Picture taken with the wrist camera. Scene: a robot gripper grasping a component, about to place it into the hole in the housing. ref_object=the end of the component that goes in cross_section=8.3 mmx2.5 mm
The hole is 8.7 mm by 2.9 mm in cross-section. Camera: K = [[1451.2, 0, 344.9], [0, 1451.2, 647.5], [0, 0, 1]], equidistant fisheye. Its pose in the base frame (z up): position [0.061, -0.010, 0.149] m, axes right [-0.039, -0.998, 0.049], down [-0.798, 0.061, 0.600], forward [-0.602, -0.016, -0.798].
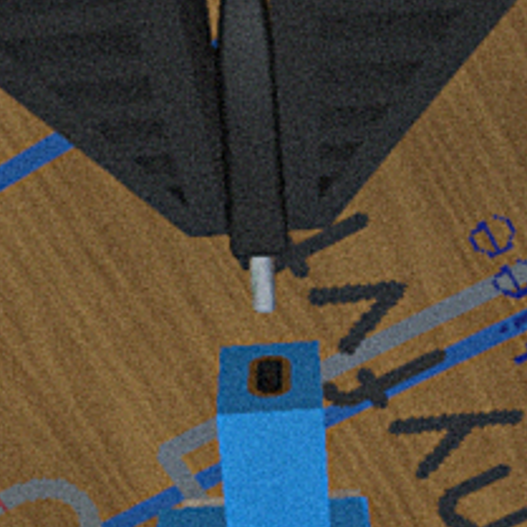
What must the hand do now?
It's lined up and straight, so guide it straight in.
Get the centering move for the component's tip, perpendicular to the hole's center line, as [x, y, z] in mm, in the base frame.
[0.0, 0.1, 0.0]
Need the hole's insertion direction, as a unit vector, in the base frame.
[-1.00, 0.00, 0.00]
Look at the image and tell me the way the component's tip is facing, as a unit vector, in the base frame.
[-1.00, 0.00, 0.00]
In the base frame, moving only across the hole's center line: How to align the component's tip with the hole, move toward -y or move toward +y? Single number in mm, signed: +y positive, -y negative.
0.1
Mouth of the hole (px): (269, 376)
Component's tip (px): (264, 298)
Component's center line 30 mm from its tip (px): (245, 28)
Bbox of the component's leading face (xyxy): [253, 284, 276, 314]
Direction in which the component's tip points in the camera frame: [0.04, 0.80, 0.60]
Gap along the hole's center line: 9.4 mm
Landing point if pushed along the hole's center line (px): (270, 376)
